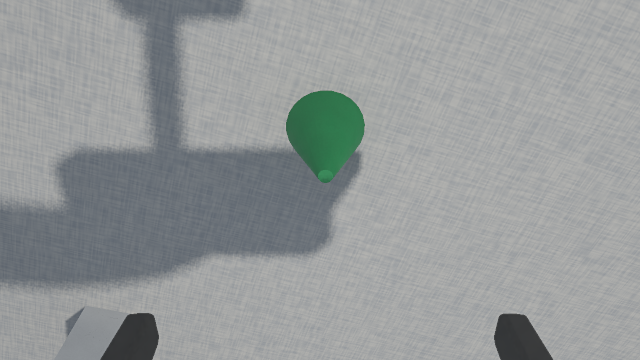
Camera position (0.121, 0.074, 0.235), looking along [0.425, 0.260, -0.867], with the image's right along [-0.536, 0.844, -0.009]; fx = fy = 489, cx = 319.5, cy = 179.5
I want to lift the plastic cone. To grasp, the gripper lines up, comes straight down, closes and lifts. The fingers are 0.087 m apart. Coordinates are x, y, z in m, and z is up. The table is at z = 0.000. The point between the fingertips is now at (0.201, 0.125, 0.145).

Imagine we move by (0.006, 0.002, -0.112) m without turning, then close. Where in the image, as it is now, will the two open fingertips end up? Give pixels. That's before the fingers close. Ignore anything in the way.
(227, 151) and (416, 151)

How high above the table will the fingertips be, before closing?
0.033 m

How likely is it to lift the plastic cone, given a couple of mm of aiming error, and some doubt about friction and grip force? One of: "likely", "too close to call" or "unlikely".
likely
